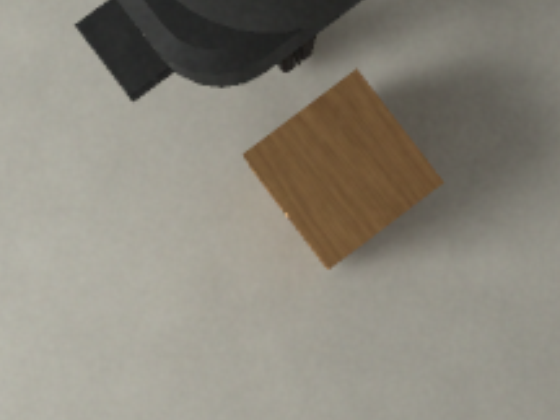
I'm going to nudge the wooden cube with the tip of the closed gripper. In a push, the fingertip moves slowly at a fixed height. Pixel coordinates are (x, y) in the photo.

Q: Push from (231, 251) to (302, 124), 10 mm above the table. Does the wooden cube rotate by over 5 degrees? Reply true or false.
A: true

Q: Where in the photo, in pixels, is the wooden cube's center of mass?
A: (340, 175)
